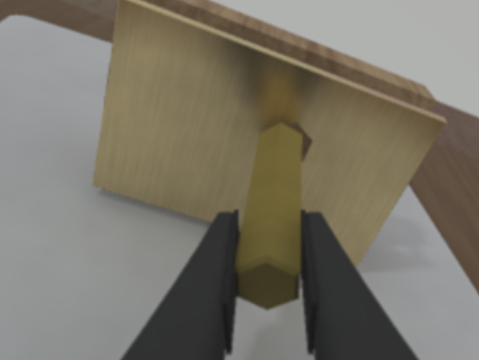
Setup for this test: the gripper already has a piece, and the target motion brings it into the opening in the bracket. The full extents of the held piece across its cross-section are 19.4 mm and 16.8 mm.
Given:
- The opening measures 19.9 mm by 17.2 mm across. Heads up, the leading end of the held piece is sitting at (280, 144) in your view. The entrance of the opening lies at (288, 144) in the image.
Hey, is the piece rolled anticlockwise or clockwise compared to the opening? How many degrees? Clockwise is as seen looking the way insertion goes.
20° anticlockwise
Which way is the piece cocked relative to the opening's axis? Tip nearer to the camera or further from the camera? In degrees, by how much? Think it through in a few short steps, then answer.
If it were straight, the piece would be seen about 24° from end-on
It's seen about 25° from end-on
Its tail end leans 25 - 24 = 1° further from the camera, so its tip points nearer to the camera
Answer: 1° nearer
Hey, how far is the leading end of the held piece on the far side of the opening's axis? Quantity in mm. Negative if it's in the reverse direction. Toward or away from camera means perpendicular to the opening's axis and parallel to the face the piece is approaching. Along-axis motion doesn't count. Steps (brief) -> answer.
Tip at (280, 144), opening at (288, 144)
Gap along the axis ≈ 1.5 mm
Pushed straight in, it lands at (280, 142)
Its miss has a component of 2.2 px nearer to the camera
Scale that way ≈ 2.3 px/mm
Offset = 2.2 / 2.3 = 1.0 mm
Answer: -1.0
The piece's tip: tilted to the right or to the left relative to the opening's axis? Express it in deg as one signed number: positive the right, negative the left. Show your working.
Tip at (280, 144)
50 mm back along its center line: (273, 213)
If it were straight, that would be at (279, 210)
The difference has a component of 5.5 px to the left
At about 3.18 px/mm, that's 5.5 / 3.18 = 1.7 mm
Its tail end leans asin(1.7 / 50) = 2° that way, so its tip points to the right
Answer: 2
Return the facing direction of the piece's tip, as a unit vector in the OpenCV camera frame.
[0.06, -0.60, 0.80]
